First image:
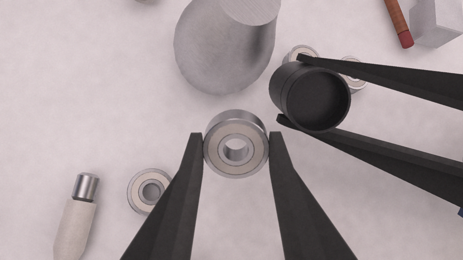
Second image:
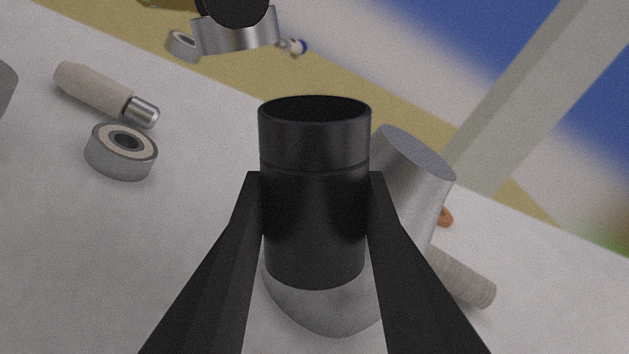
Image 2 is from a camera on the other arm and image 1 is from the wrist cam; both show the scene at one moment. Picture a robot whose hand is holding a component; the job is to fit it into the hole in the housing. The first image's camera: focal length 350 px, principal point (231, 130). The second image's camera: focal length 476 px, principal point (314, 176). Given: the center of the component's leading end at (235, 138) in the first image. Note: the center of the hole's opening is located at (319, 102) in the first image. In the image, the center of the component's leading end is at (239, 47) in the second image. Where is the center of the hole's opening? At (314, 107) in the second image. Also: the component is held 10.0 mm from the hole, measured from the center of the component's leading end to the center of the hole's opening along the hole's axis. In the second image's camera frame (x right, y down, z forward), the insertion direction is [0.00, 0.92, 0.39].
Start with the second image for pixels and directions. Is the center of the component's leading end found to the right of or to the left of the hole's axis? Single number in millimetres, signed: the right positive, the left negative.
-19

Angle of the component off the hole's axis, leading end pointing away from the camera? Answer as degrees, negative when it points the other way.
-2.6

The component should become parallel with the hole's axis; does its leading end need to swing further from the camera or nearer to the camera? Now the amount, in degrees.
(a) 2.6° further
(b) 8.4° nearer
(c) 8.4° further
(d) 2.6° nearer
a

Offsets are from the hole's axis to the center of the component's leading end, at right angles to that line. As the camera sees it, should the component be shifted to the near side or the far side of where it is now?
the near side

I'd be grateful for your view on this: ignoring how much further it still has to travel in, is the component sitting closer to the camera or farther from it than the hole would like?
farther
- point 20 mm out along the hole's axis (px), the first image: (336, 112)
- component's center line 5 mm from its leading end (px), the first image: (235, 144)
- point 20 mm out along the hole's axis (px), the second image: (314, 20)
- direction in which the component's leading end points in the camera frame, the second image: [0.16, 0.92, 0.36]
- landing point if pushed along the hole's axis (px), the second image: (241, 81)
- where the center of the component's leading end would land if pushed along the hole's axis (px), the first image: (233, 132)
